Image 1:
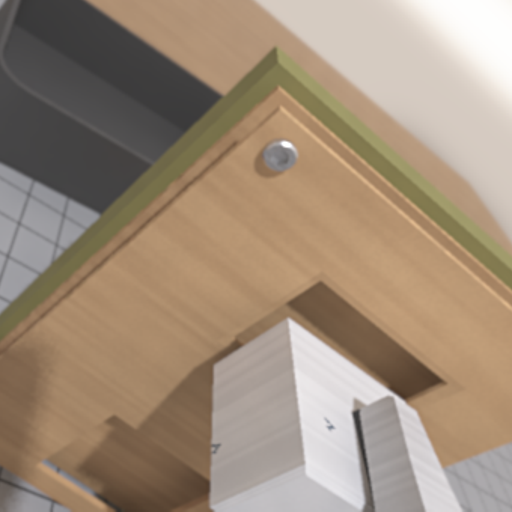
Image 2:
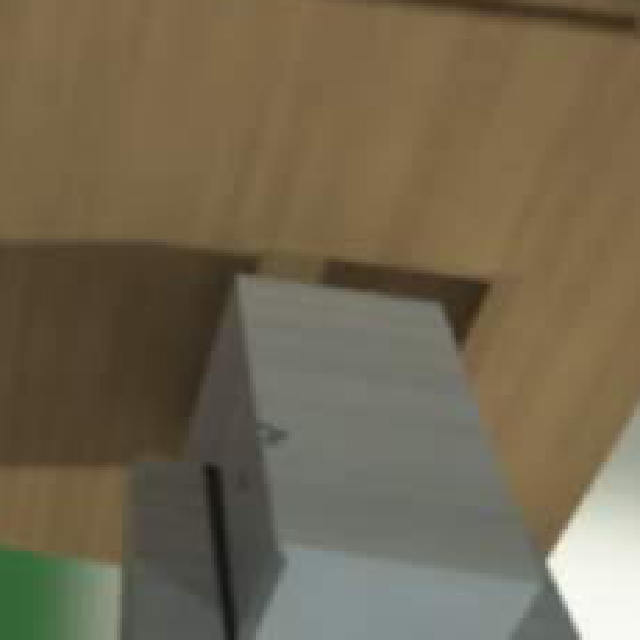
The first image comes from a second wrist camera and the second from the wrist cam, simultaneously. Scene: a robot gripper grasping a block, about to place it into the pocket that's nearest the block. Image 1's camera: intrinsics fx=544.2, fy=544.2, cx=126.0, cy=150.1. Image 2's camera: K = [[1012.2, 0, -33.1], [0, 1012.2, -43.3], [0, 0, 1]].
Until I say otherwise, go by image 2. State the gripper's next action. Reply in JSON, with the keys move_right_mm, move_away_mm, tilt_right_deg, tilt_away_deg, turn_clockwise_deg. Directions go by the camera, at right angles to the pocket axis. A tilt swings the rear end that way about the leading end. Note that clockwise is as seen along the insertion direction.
{"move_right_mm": 3.9, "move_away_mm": 4.8, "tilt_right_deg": 1, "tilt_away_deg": -3, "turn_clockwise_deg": 0}
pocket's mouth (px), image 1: [337, 363]
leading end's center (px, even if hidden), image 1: [307, 379]
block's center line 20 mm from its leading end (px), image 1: [322, 483]
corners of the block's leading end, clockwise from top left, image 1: [220, 361], [287, 318], [397, 397], [325, 432]
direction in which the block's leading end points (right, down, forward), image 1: [0.16, -0.51, 0.84]
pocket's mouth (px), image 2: [335, 388]
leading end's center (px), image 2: [296, 384]
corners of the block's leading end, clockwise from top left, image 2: [241, 274], [426, 301], [345, 480], [185, 456]
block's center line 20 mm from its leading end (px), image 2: [334, 575]
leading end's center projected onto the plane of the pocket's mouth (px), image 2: [292, 362]
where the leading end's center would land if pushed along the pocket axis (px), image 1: [306, 367]
